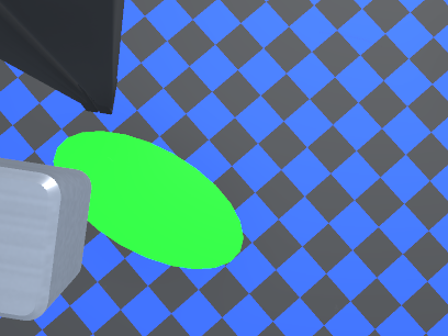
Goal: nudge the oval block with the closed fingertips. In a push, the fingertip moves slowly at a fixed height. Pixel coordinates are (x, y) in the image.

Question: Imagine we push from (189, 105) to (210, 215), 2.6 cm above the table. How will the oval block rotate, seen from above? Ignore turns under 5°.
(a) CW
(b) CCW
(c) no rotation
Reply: a
